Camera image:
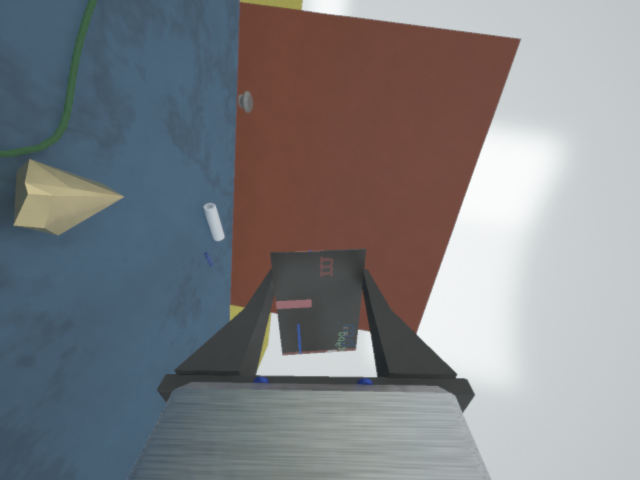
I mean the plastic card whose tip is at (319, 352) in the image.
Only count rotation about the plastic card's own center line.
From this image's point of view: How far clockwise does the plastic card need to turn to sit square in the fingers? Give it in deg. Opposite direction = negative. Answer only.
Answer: 5.5
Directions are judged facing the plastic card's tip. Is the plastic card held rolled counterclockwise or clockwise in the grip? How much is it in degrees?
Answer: Clockwise, 5.5°
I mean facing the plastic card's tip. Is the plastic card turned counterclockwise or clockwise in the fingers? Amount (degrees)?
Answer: Clockwise, 5.5°
